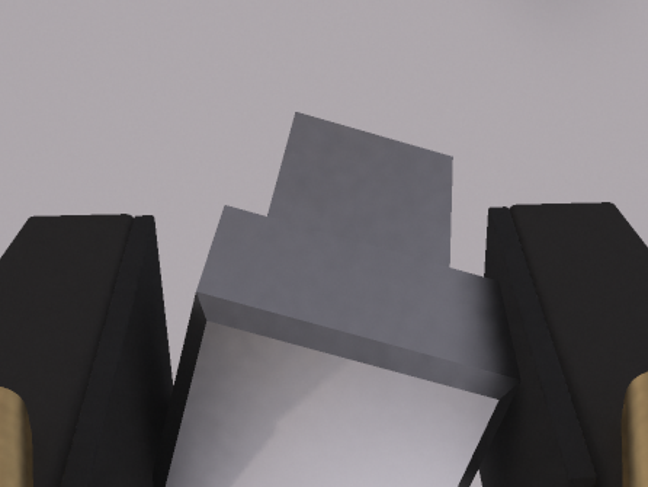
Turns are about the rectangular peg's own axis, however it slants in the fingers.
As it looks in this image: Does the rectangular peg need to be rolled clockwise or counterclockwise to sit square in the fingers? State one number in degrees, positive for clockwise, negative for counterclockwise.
-16
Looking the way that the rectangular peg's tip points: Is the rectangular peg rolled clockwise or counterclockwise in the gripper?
clockwise
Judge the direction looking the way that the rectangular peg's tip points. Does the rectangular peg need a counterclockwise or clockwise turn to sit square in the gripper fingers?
counterclockwise
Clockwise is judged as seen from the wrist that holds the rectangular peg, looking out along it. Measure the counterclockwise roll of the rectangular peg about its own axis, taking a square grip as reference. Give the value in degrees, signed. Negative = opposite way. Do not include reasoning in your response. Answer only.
-16
